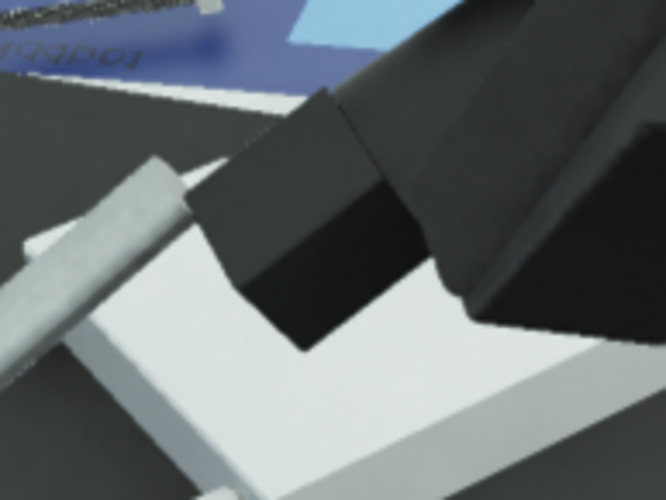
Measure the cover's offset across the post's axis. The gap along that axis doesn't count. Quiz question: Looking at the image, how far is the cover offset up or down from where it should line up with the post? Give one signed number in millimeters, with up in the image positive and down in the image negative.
-7.2 mm

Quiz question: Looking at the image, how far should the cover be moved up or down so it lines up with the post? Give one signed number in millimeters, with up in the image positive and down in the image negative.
+7.2 mm

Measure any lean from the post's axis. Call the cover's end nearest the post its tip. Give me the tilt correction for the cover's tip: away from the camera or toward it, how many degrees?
Away from the camera, 4°

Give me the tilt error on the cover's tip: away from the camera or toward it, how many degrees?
Toward the camera, 4°

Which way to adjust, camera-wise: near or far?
Far.

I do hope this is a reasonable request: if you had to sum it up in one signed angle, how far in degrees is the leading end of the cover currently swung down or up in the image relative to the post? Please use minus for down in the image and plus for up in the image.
+3°

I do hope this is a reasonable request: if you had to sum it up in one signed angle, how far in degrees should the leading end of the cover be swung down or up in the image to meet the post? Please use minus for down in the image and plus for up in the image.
-3°
